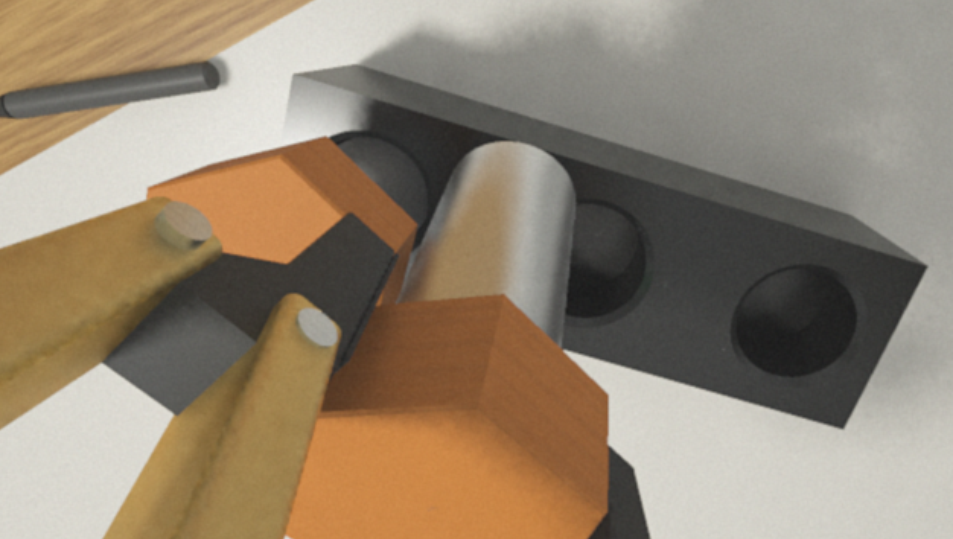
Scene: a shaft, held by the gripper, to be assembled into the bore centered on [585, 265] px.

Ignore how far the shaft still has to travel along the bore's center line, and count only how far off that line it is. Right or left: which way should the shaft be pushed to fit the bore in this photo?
It should be pushed to the right.

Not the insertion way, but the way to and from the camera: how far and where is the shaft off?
18 mm too close to the camera

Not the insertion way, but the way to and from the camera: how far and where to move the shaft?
18 mm farther from the camera

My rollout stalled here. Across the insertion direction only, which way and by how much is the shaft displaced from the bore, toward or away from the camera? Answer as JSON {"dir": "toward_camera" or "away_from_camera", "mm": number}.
{"dir": "toward_camera", "mm": 18}

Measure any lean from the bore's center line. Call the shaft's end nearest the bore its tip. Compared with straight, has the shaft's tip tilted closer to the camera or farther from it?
Closer to the camera.

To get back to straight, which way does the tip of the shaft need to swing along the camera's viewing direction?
Away from the camera
